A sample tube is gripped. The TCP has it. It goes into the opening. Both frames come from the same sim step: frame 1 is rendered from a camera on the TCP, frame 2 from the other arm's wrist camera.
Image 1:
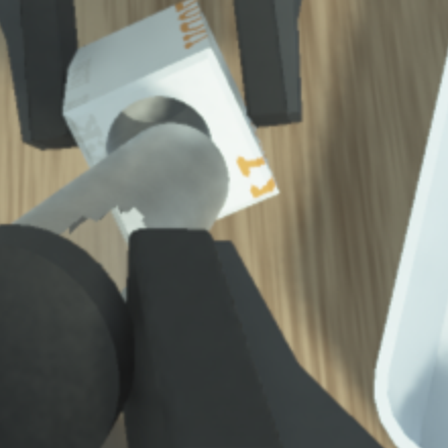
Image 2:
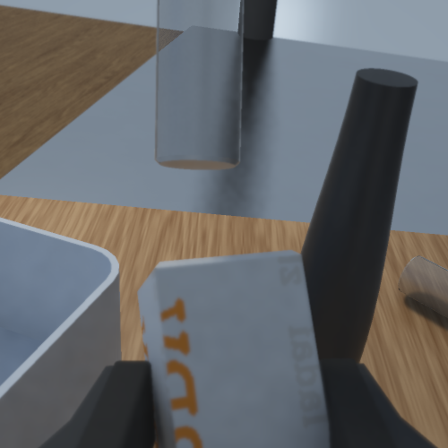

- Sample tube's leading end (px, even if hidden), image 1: x=173, y=178
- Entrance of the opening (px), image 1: x=159, y=147
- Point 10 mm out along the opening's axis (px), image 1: x=161, y=163
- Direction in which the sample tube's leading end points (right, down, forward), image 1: [0.26, -0.02, 0.96]
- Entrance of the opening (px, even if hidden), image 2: x=220, y=265
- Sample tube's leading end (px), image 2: x=197, y=165
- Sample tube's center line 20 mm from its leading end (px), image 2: x=199, y=82
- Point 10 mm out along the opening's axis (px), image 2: x=214, y=225
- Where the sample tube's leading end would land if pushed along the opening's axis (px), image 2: x=211, y=266
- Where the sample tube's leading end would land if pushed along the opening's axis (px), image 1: x=167, y=137

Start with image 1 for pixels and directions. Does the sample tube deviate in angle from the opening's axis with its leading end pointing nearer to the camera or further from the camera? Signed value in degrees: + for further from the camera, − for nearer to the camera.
12

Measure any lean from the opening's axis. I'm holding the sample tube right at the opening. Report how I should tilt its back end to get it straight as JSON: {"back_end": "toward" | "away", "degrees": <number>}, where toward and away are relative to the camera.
{"back_end": "away", "degrees": 12}

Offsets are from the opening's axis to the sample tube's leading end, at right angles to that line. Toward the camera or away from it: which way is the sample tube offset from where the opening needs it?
Toward

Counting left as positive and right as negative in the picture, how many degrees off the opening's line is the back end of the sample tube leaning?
10°

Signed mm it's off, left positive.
-2.0 mm

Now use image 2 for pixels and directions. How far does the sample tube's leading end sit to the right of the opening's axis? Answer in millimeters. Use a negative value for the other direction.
-2.1
